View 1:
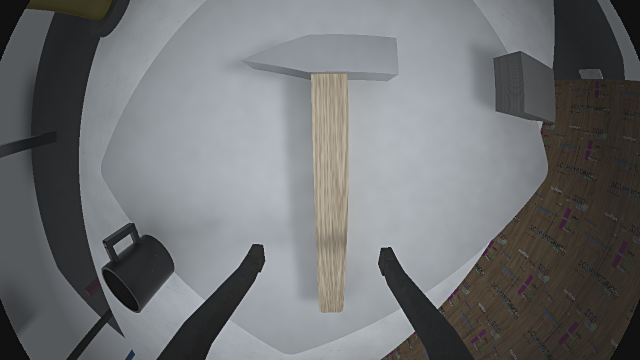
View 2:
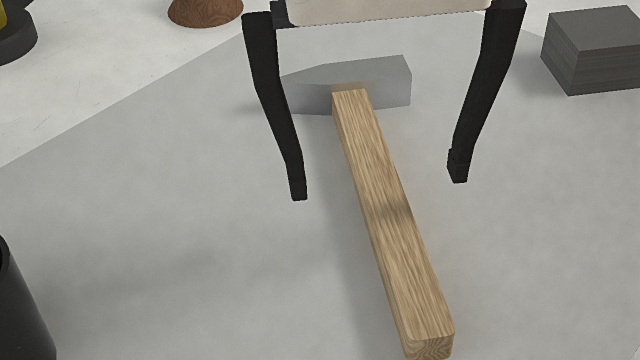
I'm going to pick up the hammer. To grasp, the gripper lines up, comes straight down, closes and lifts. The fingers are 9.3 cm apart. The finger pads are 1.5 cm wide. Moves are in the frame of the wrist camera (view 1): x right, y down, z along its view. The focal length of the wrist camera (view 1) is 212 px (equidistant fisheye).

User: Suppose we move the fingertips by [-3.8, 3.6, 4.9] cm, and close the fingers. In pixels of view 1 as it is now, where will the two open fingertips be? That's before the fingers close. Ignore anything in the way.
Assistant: [244, 266] and [329, 272]

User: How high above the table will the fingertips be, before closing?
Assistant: 1.2 cm

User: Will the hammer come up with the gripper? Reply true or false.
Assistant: false

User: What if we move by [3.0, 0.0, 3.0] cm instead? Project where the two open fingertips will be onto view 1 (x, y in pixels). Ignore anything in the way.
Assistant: [303, 243] and [399, 243]

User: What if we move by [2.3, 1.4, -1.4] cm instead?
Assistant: [290, 277] and [409, 276]

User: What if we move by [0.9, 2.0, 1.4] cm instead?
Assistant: [280, 269] and [383, 270]

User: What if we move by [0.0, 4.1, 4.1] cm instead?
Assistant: [276, 276] and [366, 278]

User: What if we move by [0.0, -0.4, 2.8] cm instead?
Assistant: [271, 238] and [371, 241]

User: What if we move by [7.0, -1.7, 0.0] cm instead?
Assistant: [352, 233] and [452, 229]

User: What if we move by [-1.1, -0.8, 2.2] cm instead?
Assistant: [258, 236] and [361, 239]
